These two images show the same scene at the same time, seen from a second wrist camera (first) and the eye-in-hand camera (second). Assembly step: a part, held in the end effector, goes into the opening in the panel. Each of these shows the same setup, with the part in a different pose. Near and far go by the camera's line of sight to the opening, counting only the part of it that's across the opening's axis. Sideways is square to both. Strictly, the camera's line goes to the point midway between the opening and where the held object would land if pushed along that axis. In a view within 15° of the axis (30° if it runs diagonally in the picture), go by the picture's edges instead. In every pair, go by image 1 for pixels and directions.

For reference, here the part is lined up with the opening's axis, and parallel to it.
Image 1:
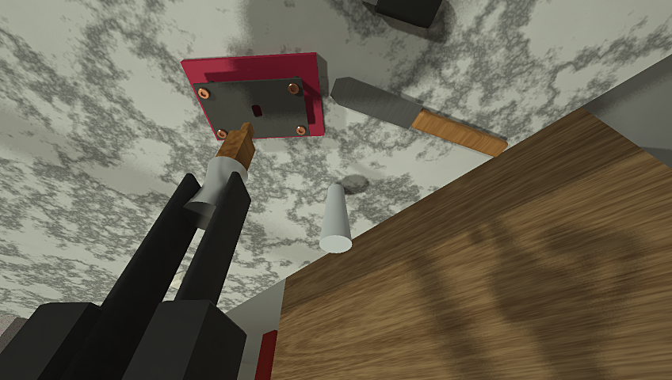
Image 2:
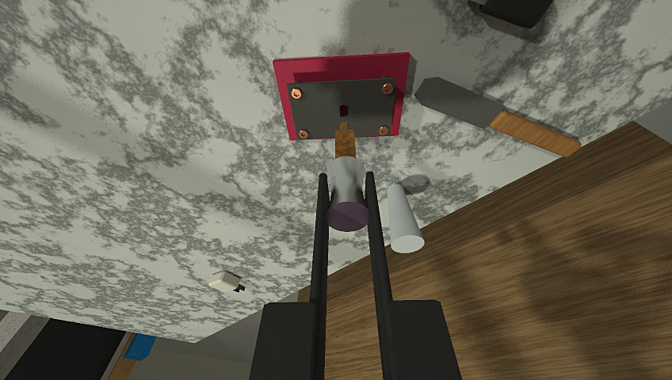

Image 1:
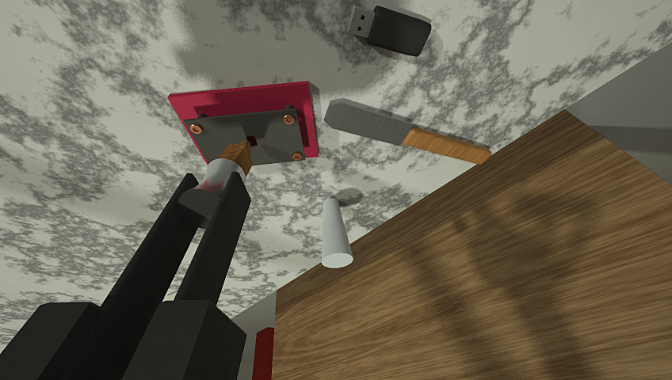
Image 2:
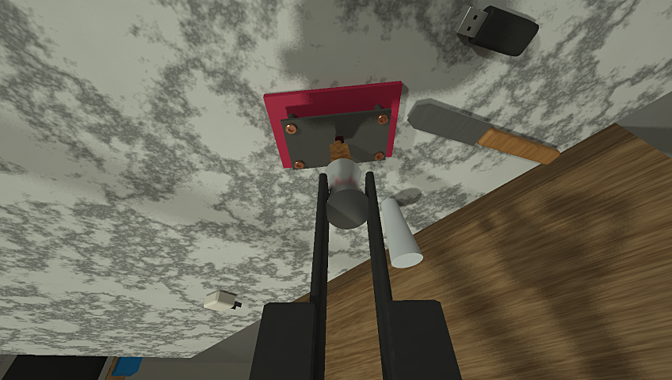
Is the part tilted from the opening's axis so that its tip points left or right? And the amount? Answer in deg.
right, 9 deg
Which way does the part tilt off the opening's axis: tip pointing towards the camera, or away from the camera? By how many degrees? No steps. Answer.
away, 14 deg
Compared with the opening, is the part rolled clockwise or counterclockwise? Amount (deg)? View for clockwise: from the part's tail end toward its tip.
0 deg
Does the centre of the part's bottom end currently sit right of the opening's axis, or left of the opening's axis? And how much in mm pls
left, 2.5 mm
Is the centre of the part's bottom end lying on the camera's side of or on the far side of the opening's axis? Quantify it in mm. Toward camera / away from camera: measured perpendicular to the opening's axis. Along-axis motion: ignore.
camera's side, 0.5 mm
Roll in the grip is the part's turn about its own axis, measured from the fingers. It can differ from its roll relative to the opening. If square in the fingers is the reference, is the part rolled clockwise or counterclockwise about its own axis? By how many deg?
counterclockwise, 1 deg

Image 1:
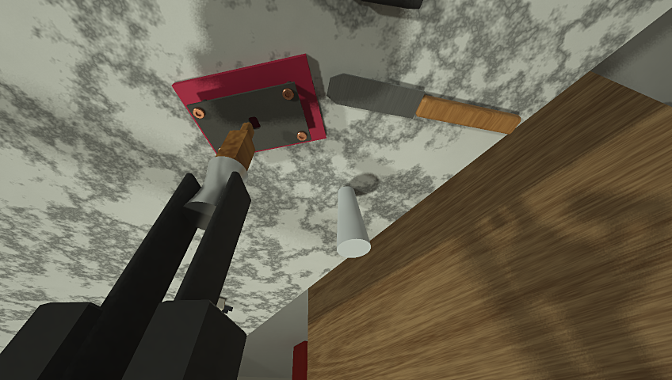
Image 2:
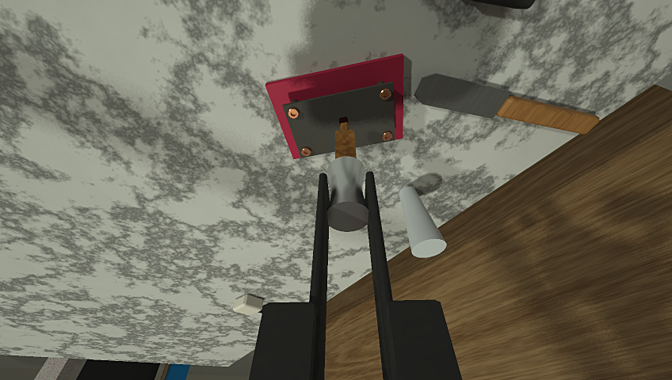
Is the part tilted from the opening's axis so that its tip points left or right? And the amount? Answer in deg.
right, 3 deg
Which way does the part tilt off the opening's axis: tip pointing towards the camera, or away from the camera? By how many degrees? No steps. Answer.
towards, 3 deg
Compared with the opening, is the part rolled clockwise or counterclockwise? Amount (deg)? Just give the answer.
clockwise, 7 deg
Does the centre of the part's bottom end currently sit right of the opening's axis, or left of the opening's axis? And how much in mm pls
left, 2.1 mm
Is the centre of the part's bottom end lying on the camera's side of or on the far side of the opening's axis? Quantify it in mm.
camera's side, 2.4 mm
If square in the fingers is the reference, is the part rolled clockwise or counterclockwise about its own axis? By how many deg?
0 deg

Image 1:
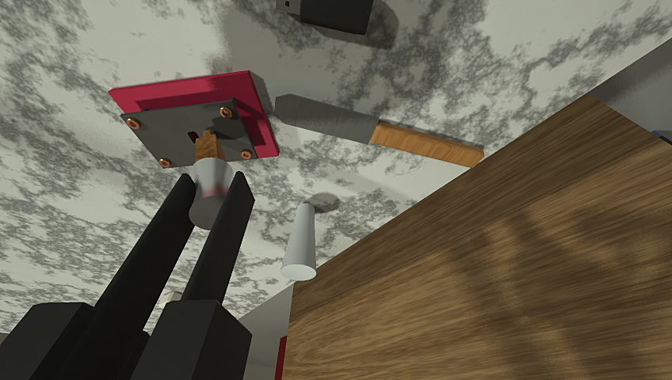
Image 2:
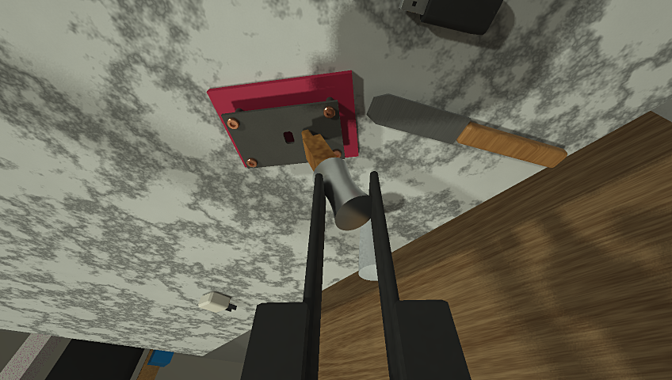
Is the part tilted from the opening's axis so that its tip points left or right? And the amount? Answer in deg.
left, 14 deg
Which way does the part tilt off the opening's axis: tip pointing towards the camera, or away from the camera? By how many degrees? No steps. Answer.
away, 18 deg
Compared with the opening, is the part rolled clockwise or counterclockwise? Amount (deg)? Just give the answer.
clockwise, 3 deg
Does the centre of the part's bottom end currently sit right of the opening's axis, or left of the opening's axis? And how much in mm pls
right, 6.2 mm
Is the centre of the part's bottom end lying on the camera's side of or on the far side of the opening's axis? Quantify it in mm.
camera's side, 9.8 mm
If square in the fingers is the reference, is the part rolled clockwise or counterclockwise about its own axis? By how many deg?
counterclockwise, 1 deg

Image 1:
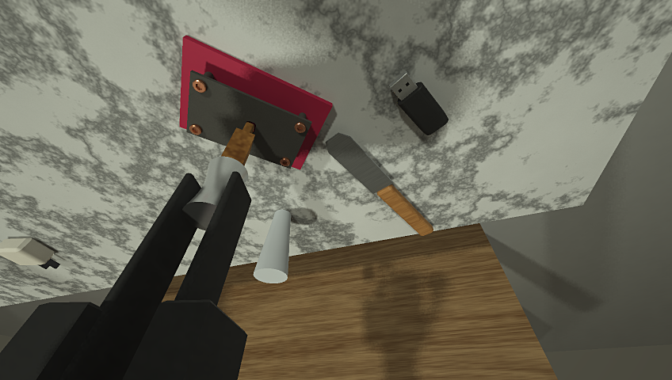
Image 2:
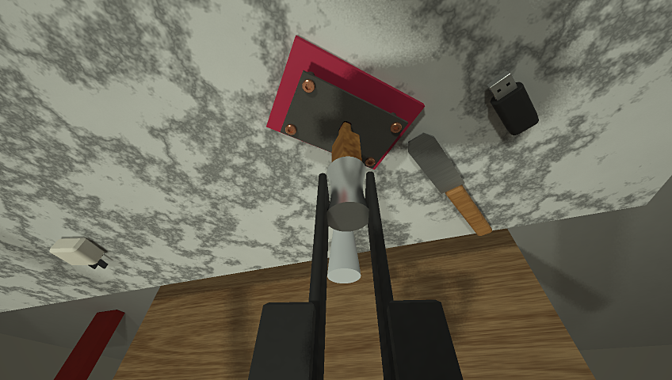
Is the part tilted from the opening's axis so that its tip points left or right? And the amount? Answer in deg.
0 deg
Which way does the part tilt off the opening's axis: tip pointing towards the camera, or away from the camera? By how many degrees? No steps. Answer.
0 deg
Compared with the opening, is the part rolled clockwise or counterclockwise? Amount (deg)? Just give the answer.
0 deg
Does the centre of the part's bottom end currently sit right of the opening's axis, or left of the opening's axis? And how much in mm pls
left, 0.3 mm
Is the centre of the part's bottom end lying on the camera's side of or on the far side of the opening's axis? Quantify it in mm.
0.0 mm
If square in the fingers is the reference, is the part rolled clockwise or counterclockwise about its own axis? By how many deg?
clockwise, 29 deg

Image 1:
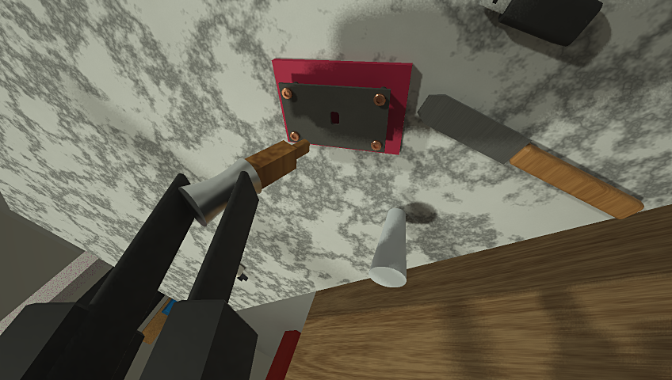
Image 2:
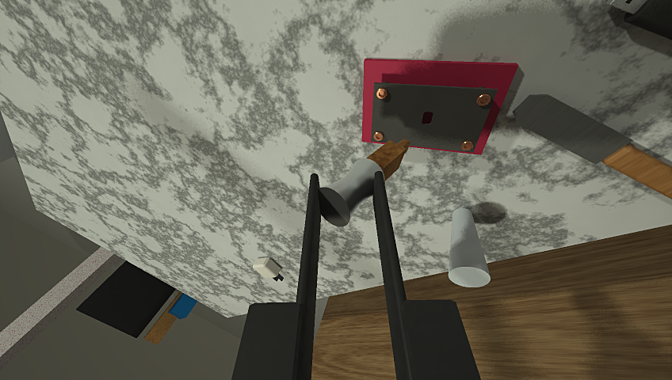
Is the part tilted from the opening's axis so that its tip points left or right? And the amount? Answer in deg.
right, 20 deg
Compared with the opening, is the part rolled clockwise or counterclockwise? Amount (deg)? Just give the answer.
clockwise, 10 deg
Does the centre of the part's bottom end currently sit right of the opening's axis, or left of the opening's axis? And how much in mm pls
left, 5.1 mm
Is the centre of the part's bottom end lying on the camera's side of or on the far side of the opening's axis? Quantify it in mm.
far side, 12.3 mm
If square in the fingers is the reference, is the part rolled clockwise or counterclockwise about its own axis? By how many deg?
clockwise, 14 deg
